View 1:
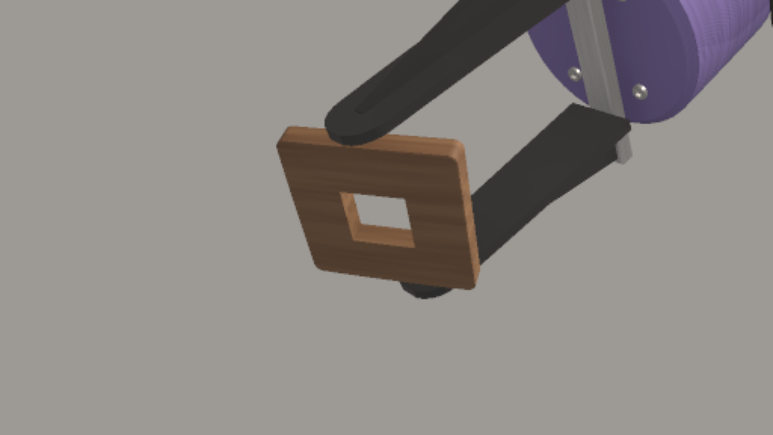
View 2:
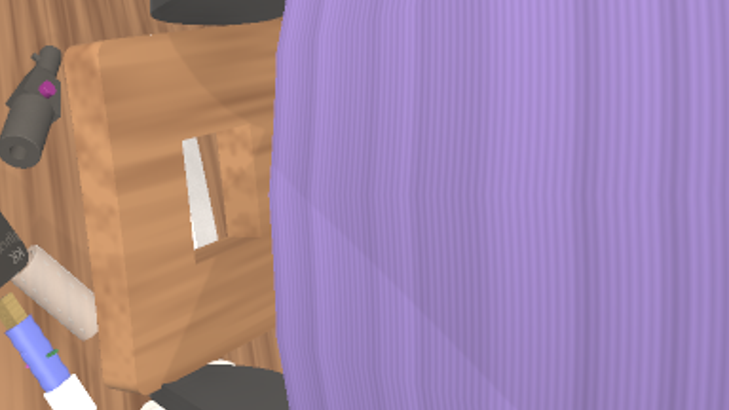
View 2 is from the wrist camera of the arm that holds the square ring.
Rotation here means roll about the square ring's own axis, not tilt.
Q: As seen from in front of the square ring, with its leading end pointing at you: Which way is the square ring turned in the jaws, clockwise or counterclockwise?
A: Clockwise
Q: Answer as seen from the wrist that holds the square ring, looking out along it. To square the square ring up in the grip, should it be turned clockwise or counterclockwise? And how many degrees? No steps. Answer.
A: Clockwise, 11 deg
